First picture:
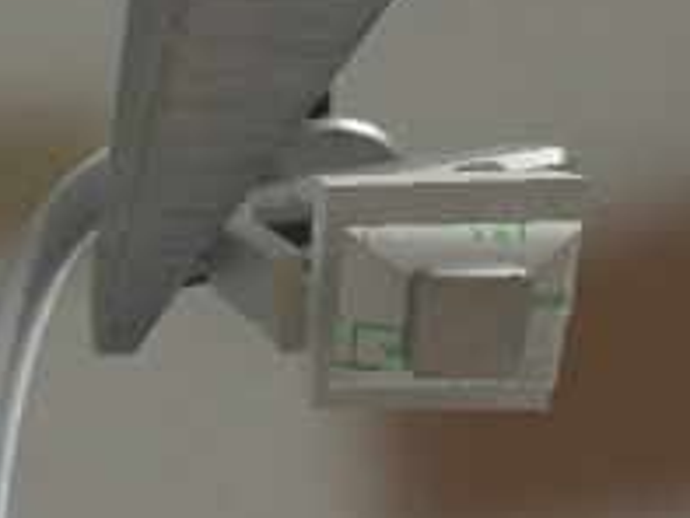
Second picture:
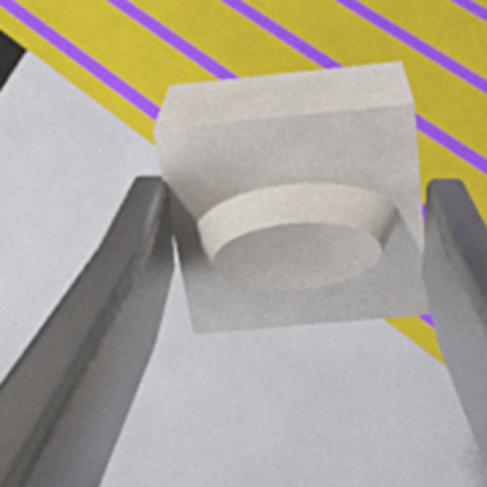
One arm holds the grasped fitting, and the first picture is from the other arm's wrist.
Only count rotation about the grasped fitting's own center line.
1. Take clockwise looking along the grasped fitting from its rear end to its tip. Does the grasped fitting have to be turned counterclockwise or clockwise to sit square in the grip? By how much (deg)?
clockwise, 7°

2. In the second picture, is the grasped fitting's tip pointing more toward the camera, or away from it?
away
